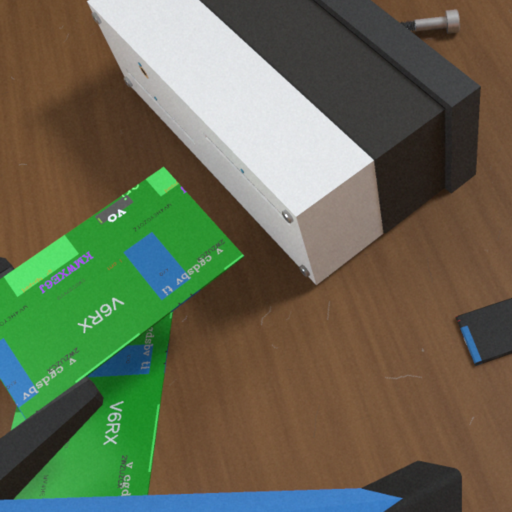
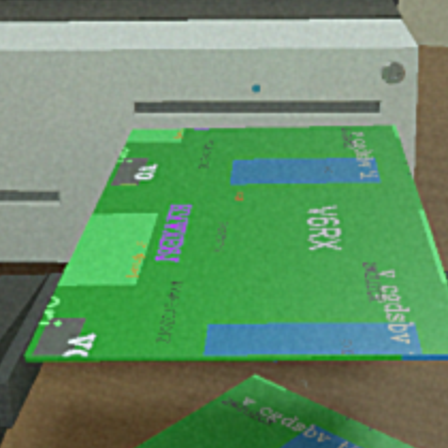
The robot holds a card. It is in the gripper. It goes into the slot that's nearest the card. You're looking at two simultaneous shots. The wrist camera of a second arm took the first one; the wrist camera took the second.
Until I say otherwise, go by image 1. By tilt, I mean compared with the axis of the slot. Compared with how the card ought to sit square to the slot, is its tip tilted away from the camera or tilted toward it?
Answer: Toward it

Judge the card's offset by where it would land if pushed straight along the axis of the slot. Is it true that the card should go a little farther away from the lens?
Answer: Yes

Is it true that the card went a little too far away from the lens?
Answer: No

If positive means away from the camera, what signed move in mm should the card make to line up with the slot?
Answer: +2 mm

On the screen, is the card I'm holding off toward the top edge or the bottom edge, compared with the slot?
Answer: bottom
